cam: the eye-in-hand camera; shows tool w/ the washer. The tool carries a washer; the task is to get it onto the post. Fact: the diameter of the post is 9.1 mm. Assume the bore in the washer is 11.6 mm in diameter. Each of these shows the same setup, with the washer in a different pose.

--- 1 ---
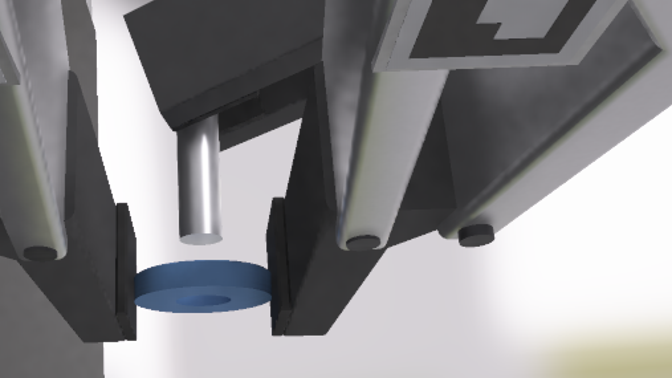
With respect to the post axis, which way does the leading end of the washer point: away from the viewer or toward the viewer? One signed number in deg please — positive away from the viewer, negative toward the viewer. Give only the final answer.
0.0
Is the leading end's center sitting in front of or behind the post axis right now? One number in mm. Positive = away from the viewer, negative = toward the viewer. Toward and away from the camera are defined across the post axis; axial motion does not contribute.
0.6
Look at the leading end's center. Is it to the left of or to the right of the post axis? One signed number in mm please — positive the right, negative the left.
0.0
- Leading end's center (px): [202, 276]
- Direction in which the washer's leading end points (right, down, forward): [-0.03, -0.98, 0.21]
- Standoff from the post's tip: 7.8 mm

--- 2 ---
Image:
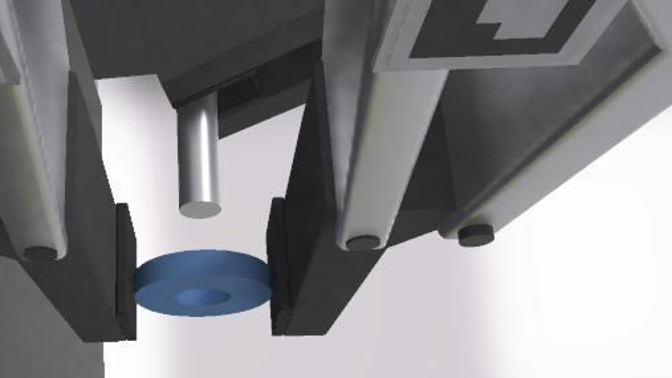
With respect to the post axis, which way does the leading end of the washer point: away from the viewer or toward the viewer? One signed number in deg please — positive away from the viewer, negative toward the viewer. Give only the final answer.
0.0
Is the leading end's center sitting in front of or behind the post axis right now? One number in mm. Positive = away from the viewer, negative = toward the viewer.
0.0
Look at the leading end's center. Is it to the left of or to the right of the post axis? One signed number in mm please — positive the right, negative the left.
0.0
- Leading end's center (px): [202, 273]
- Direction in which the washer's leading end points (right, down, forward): [-0.03, -0.95, 0.31]
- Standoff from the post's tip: 14.5 mm

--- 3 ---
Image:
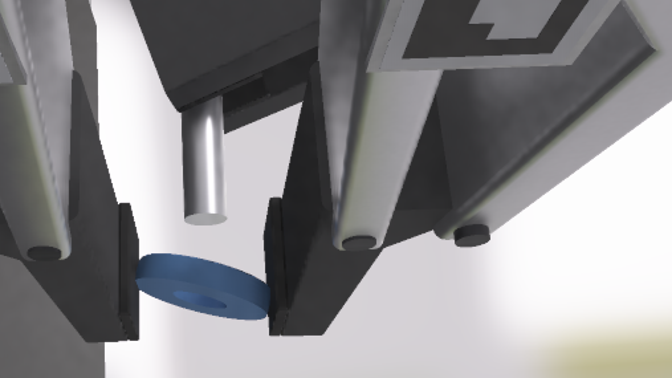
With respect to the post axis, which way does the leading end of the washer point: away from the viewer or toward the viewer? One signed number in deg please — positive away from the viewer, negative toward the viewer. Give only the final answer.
0.7
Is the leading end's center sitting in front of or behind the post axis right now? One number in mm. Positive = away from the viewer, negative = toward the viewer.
0.3
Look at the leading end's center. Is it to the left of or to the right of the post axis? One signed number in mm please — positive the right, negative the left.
-0.4
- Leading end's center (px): [205, 276]
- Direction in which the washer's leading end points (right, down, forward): [0.24, -0.95, 0.20]
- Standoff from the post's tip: 12.2 mm

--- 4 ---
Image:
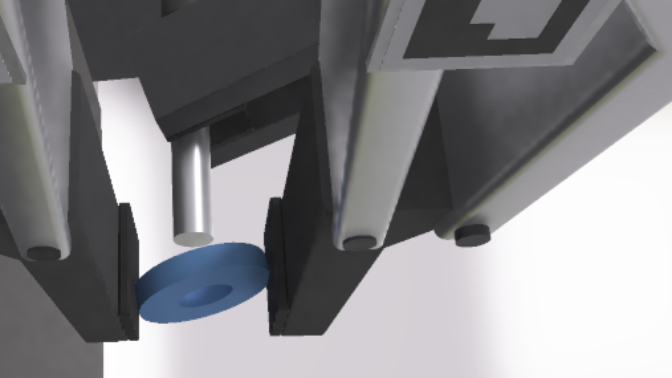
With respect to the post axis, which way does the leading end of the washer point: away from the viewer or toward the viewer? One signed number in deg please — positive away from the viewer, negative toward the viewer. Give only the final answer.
1.2
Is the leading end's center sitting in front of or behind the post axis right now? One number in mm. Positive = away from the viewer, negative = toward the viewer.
-8.7
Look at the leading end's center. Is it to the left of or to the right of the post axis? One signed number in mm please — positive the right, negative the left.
1.0
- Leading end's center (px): [198, 273]
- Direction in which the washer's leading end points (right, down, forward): [-0.27, -0.91, 0.32]
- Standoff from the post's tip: 11.2 mm

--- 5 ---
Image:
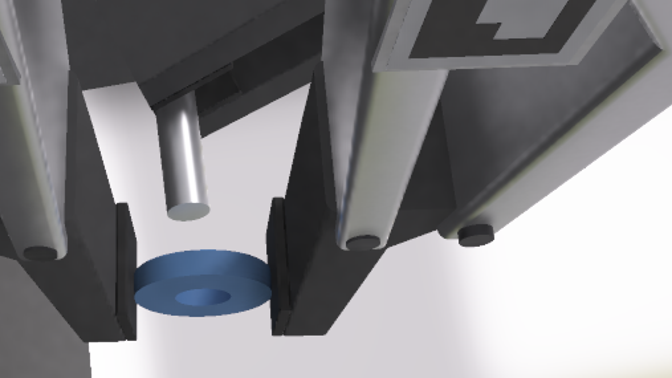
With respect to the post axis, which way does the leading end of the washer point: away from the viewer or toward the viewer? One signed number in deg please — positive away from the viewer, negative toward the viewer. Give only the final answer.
-0.2
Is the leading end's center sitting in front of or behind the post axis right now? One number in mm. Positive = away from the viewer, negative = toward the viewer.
4.1
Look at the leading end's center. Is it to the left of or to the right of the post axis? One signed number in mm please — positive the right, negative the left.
1.2
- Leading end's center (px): [202, 273]
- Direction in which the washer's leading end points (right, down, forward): [-0.03, -0.95, 0.31]
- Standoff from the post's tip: 12.5 mm

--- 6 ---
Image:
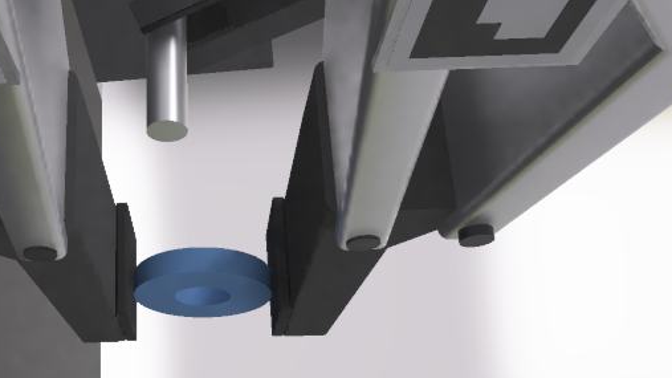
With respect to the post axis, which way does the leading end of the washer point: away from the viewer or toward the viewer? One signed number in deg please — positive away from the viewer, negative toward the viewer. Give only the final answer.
1.0
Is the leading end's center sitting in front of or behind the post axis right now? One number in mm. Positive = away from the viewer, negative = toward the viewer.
3.4
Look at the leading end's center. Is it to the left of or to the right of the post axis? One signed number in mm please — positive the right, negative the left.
7.2
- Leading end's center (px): [202, 273]
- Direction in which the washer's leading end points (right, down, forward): [0.00, -0.94, 0.34]
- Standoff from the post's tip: 31.8 mm
